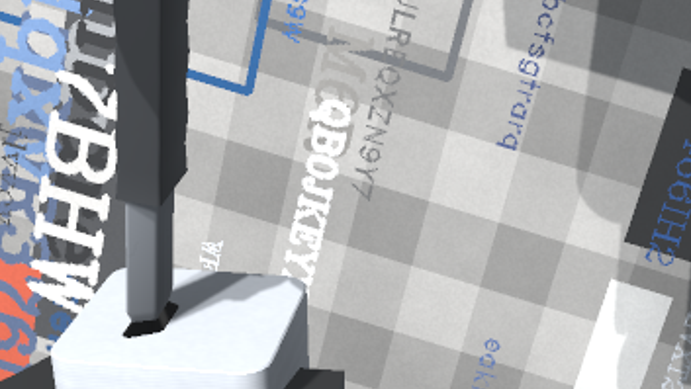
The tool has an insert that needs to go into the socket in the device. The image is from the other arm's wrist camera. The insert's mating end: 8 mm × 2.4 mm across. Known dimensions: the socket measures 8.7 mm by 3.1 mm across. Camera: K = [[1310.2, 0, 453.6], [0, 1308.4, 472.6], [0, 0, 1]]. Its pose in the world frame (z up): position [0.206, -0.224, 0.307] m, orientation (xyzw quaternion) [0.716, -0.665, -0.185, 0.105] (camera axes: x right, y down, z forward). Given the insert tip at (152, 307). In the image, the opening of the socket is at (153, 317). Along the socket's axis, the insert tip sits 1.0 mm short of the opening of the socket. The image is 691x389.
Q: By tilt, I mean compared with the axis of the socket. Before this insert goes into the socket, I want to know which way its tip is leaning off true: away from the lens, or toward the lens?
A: Away from the lens
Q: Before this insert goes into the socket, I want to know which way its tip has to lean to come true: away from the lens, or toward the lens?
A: Toward the lens
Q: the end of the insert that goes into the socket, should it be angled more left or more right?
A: right
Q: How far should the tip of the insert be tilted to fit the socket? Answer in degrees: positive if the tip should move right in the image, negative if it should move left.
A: +5°
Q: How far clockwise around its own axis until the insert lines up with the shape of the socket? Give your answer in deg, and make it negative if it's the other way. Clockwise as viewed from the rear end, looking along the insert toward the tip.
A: 0
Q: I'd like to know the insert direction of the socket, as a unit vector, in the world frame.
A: [-0.99, 0.00, -0.14]
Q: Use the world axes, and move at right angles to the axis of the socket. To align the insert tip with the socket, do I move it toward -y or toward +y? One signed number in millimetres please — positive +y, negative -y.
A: 0.0
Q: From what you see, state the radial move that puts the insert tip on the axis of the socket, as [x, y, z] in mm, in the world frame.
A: [0.0, 0.0, 0.0]
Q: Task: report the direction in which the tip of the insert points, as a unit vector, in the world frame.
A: [-0.98, 0.10, -0.16]
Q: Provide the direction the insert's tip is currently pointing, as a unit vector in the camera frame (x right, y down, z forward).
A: [-0.13, 0.82, 0.55]
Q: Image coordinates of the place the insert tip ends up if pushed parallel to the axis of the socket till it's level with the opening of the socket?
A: (153, 317)
